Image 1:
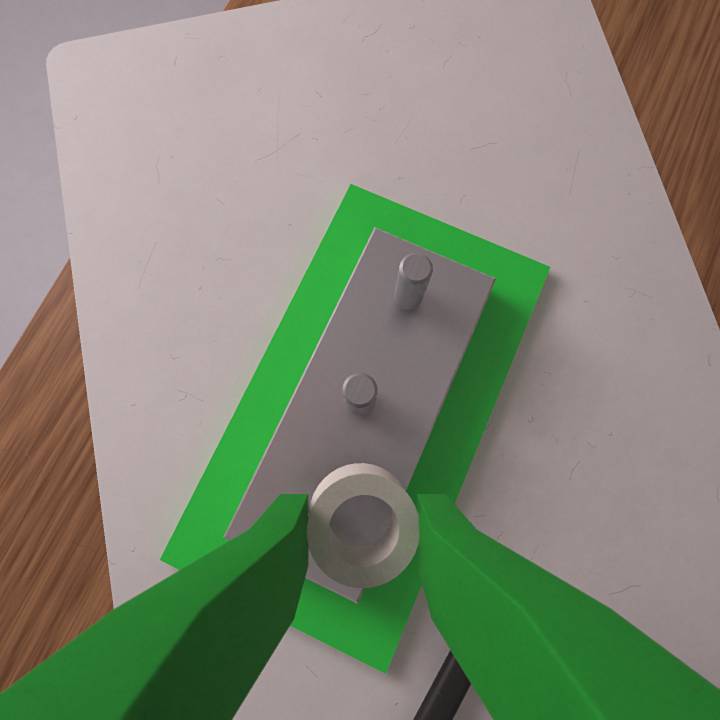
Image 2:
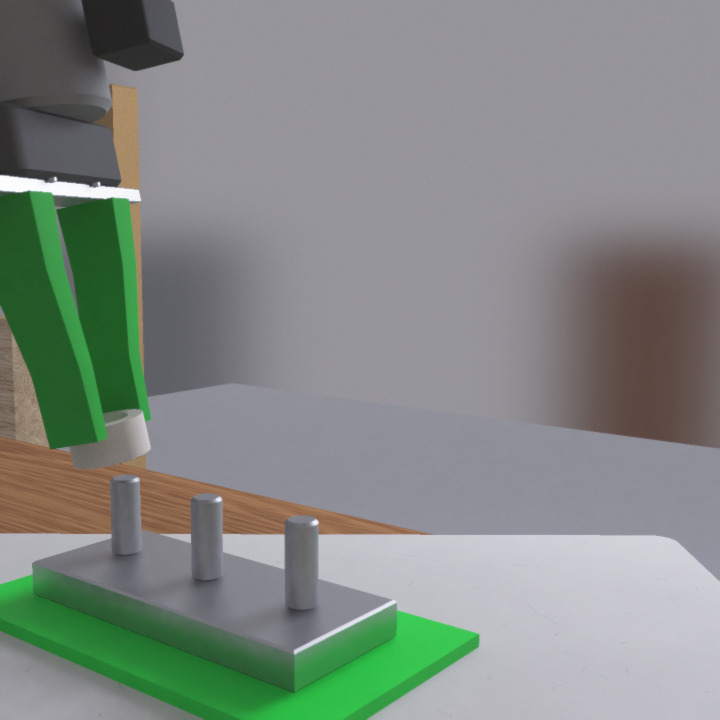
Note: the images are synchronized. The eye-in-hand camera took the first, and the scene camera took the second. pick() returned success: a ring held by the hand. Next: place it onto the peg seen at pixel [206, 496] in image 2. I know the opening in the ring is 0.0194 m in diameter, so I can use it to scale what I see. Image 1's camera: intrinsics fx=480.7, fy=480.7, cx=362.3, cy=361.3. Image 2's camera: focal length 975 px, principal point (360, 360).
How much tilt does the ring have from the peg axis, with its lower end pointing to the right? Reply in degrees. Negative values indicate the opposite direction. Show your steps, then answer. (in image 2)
Lower end at (112, 457)
10 mm back along its center line: (107, 433)
If it were straight, that would be at (111, 432)
The difference has a component of 4.7 px to the left
At about 2.56 px/mm, that's 4.7 / 2.56 = 1.8 mm
Its top leans asin(1.8 / 10) = 10° that way, so its lower end points to the right
=> +10
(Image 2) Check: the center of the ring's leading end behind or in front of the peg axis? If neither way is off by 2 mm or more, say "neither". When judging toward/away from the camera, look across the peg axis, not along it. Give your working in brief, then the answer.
Lower end at (112, 457), peg at (206, 496)
Gap along the axis ≈ 13.8 mm
Pushed straight on, it lands at (113, 490)
Its miss has a component of 10.7 px away from the viewer
Scale that way ≈ 0.64 px/mm
Offset = 10.7 / 0.64 = 16.7 mm
=> Behind
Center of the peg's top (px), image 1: (359, 389)
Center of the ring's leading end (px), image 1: (359, 513)
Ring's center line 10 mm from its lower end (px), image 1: (362, 524)
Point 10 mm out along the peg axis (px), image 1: (359, 385)
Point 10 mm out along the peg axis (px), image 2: (206, 472)
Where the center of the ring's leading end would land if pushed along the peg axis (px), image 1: (360, 509)
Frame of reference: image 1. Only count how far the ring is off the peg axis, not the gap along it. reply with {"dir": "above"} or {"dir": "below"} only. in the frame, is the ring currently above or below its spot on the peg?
{"dir": "below"}
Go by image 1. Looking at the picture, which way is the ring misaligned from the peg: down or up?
Down
